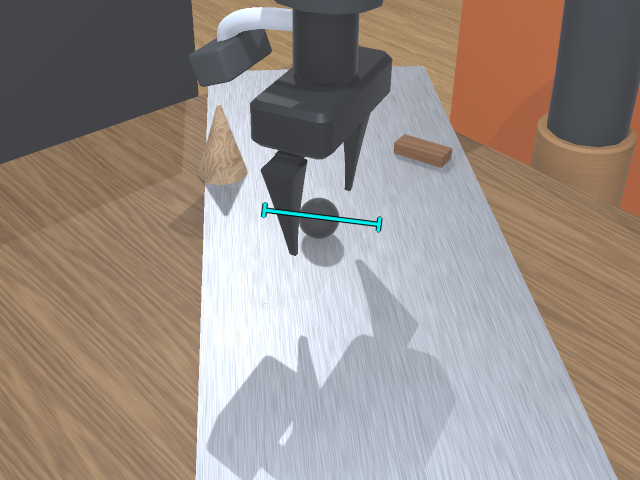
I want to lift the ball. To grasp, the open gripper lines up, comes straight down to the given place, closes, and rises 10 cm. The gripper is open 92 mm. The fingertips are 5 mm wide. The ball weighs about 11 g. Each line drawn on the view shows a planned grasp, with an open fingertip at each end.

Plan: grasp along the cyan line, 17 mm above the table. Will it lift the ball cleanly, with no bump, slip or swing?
Yes.
